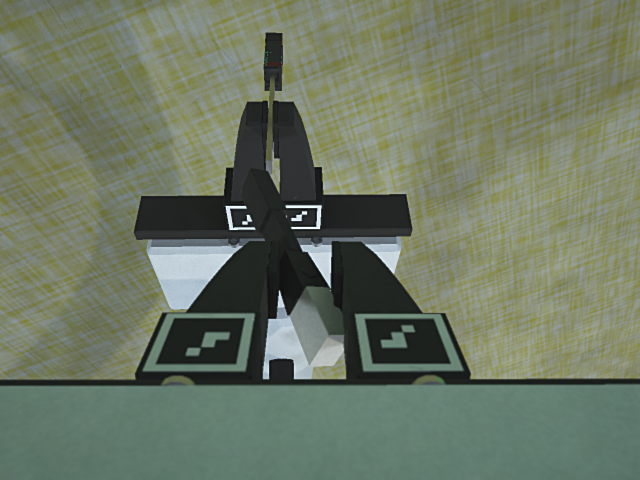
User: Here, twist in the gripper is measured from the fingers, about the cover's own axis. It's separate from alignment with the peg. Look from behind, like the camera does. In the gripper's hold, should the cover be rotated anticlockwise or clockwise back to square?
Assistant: It should be rotated anticlockwise by 25 degrees.
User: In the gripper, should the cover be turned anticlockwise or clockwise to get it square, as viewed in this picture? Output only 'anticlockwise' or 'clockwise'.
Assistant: anticlockwise
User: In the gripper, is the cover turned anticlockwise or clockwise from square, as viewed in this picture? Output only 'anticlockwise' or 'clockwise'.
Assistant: clockwise
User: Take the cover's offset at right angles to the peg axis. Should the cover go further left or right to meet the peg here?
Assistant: right
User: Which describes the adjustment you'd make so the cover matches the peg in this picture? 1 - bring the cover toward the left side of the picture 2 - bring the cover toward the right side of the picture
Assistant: 2
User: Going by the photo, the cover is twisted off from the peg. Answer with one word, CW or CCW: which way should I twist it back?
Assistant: CCW
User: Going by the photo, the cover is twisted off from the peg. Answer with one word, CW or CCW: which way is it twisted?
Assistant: CW
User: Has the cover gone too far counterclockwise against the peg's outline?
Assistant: No
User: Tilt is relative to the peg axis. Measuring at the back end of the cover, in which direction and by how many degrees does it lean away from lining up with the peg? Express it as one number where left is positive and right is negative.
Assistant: -18°
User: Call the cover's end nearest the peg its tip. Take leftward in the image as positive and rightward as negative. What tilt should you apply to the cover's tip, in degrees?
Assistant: -18°
